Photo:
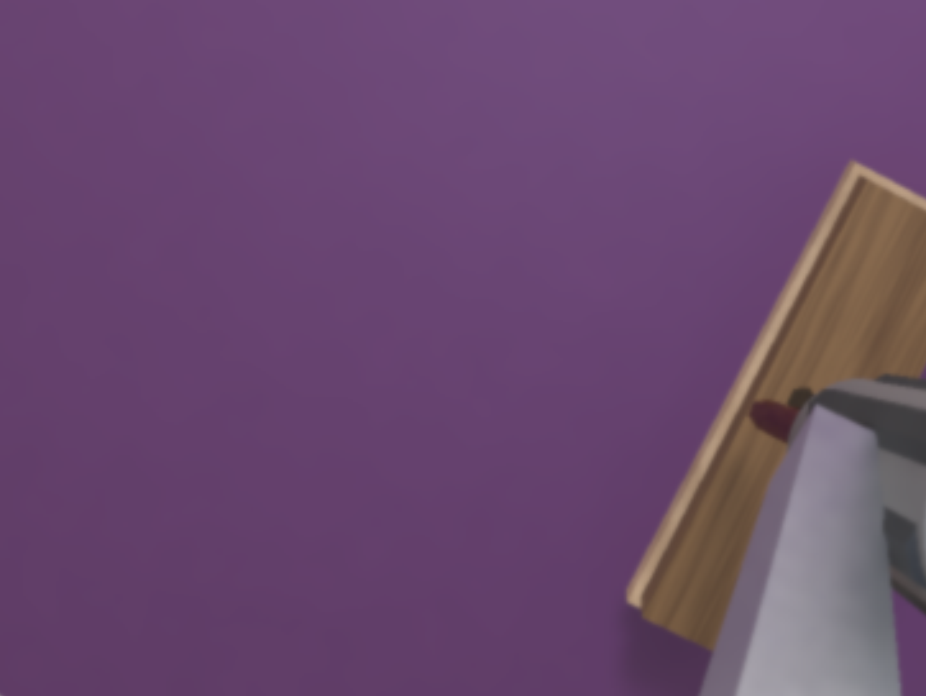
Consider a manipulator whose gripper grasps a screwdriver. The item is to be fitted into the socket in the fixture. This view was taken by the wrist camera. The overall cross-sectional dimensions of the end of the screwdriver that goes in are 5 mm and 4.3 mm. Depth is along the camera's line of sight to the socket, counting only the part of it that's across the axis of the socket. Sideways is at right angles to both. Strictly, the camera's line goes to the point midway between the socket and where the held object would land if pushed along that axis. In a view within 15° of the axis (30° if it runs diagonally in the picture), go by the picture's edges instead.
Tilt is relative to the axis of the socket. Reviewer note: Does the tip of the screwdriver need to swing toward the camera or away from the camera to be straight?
The tip needs to swing 10° toward the camera.

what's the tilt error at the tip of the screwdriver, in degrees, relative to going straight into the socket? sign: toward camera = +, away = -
-10°

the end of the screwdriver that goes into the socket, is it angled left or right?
left

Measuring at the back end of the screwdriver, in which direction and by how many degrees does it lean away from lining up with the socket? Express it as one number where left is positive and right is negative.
-6°

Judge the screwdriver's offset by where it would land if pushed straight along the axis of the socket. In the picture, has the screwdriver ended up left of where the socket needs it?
Yes

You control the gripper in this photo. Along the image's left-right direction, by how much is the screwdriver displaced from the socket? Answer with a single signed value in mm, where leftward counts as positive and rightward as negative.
+6.9 mm

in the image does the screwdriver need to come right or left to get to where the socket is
right

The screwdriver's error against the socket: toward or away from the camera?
Toward
